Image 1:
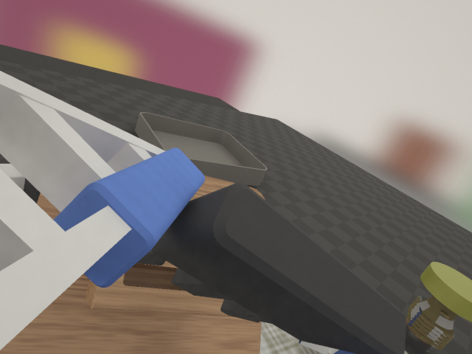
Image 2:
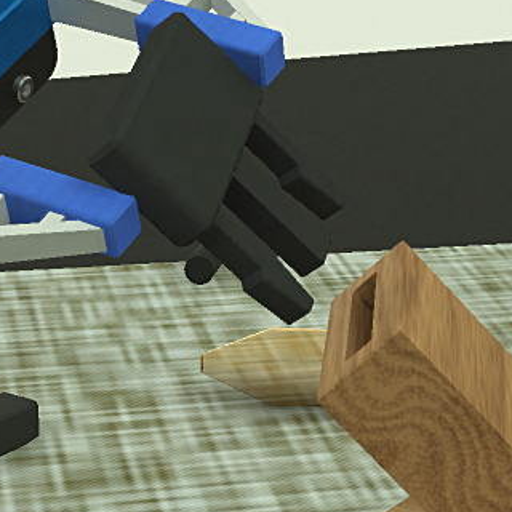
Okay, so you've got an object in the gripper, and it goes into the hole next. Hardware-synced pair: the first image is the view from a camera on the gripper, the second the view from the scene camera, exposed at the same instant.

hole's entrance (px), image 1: x=190, y=280
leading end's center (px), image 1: x=186, y=278
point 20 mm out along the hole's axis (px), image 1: x=218, y=280
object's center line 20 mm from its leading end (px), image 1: x=233, y=280
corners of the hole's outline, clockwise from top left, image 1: x=127, y=262, x=247, y=276, x=245, y=296, x=122, y=285
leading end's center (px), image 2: x=318, y=258
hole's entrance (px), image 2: x=361, y=314
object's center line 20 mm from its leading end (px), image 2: x=235, y=179
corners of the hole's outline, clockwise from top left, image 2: x=352, y=291, x=377, y=270, x=371, y=339, x=344, y=362
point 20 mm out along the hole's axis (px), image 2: x=279, y=229
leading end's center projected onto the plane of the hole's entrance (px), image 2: x=362, y=305
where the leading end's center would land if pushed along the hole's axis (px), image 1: x=174, y=278

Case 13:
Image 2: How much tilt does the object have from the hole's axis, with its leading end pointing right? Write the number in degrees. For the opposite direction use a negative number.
2

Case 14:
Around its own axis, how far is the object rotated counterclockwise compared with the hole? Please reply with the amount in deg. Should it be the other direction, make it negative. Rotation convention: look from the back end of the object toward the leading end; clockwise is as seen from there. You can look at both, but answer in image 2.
-20

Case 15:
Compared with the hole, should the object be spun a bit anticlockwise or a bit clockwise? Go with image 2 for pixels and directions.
anticlockwise

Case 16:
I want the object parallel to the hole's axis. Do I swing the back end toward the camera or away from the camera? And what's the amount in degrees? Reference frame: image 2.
9 degrees away

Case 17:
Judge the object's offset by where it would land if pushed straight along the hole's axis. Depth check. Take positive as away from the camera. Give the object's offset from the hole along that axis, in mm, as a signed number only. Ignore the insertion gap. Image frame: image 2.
+5

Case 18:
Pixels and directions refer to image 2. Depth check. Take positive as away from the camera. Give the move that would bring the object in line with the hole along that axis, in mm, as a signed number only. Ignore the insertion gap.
-5

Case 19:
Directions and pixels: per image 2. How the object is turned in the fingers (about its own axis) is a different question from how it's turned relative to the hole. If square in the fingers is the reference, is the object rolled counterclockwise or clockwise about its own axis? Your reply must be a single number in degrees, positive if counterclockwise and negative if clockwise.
16
